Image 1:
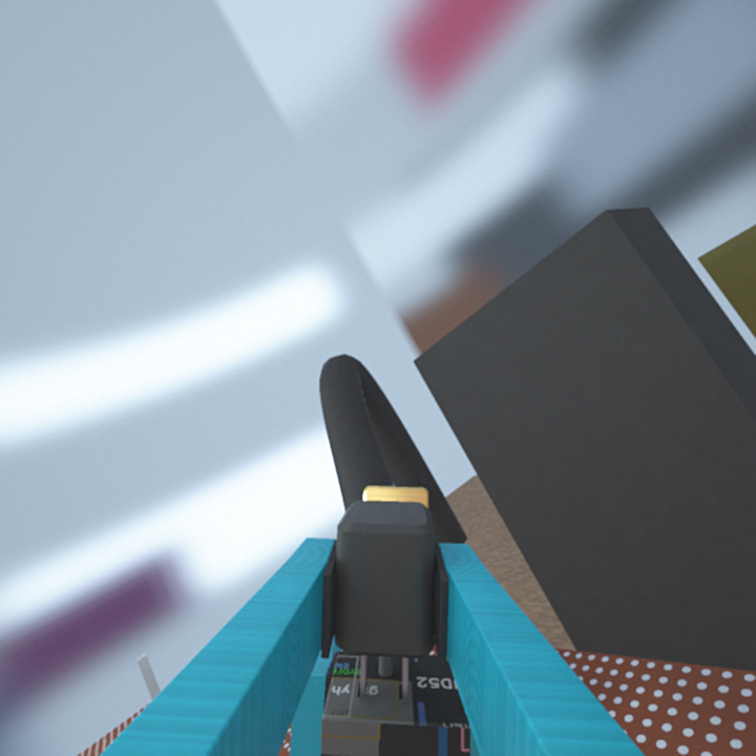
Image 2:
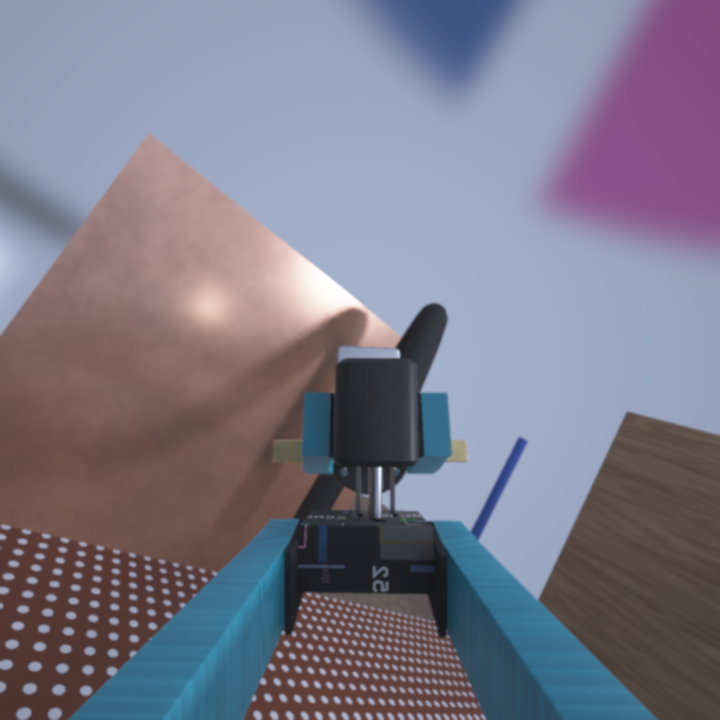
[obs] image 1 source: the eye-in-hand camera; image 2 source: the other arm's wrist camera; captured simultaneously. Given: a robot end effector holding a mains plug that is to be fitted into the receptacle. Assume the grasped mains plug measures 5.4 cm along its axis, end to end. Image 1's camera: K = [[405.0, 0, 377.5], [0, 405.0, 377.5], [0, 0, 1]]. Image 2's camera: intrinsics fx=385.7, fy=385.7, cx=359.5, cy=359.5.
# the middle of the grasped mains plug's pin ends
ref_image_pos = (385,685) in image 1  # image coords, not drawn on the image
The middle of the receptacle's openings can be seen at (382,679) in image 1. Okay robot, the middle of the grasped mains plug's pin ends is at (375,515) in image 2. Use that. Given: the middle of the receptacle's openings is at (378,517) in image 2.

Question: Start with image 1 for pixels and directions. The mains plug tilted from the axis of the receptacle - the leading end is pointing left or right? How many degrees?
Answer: 0°
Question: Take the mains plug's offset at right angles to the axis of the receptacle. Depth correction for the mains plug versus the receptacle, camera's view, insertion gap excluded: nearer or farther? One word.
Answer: farther
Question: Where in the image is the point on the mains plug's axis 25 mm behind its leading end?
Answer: (385,603)
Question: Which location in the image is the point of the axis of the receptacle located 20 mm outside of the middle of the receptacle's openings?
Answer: (383,615)
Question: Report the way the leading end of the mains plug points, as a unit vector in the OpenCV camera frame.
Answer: [-0.01, 1.00, -0.08]
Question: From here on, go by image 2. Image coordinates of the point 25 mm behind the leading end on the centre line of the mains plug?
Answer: (375,444)
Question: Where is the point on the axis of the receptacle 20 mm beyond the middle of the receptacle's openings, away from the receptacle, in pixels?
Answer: (378,458)
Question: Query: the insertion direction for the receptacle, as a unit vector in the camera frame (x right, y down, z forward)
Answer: [-0.01, 0.97, -0.23]
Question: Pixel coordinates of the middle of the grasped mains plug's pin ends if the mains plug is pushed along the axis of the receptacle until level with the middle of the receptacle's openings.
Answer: (375,516)
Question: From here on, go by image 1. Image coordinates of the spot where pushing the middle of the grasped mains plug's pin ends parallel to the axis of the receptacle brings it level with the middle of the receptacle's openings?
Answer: (384,685)
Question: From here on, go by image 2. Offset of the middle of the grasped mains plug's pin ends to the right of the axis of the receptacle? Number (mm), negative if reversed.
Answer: -1.1
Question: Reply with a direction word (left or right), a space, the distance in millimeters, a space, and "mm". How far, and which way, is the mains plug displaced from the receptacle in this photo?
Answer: left 1.1 mm
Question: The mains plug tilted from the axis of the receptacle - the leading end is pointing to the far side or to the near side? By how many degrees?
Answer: 0°
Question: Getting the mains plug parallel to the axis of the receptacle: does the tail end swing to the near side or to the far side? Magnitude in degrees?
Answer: 0°
